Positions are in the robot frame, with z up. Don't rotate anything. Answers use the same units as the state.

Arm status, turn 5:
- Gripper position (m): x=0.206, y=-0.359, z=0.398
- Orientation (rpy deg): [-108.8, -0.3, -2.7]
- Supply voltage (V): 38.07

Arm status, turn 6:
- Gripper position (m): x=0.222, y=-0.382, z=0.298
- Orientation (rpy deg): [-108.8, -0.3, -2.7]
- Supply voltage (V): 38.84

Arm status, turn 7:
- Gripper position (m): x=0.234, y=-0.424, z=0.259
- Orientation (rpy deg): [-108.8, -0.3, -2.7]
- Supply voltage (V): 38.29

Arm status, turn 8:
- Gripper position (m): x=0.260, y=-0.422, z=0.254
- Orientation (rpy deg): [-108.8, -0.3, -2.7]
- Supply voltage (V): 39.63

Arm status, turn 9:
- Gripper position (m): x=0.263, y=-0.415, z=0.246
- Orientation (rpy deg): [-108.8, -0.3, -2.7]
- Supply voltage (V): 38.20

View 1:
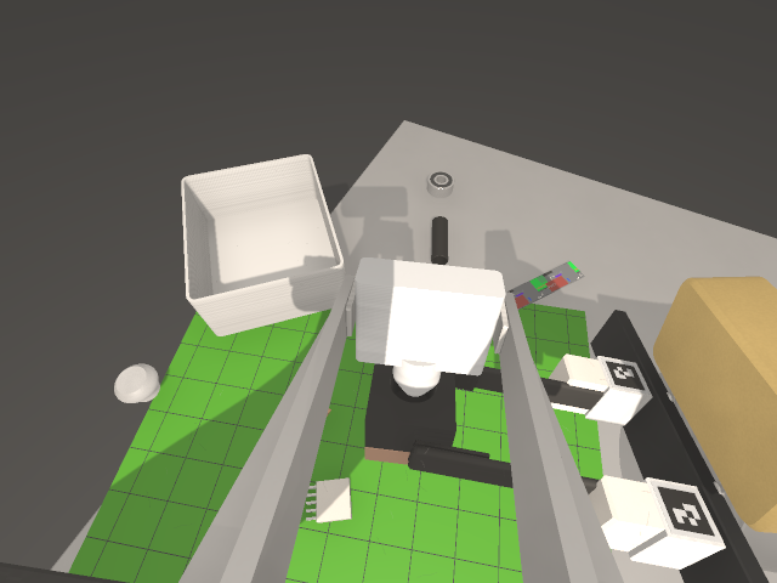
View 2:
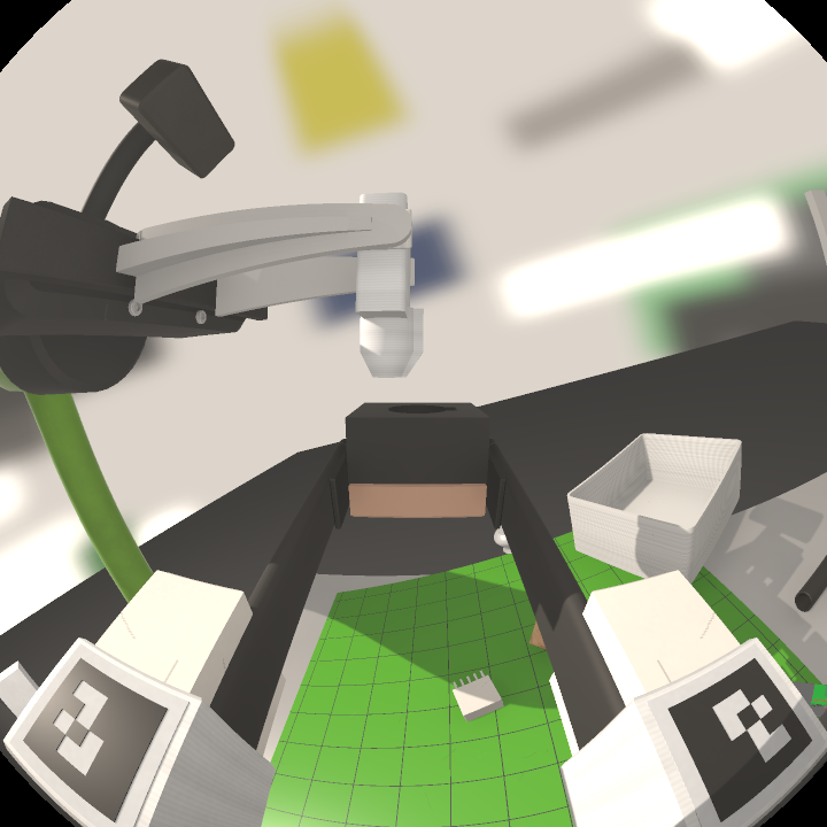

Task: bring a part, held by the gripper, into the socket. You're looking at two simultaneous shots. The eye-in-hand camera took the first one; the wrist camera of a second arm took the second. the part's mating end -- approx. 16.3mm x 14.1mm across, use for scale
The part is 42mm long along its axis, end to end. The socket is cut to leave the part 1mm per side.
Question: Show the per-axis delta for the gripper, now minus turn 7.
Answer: x=0.029, y=0.009, z=-0.013

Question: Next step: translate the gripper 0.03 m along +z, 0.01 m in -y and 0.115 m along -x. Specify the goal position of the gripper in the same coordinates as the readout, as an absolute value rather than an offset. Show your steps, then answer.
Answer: Now at x=0.263, y=-0.415, z=0.246
Move by x=-0.115, y=-0.010, z=0.030
x: 0.263 - 0.115 = 0.148
y: -0.415 - 0.010 = -0.425
z: 0.246 + 0.030 = 0.276
Answer: x=0.148, y=-0.425, z=0.276

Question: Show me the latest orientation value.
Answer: [-108.8, -0.3, -2.7]
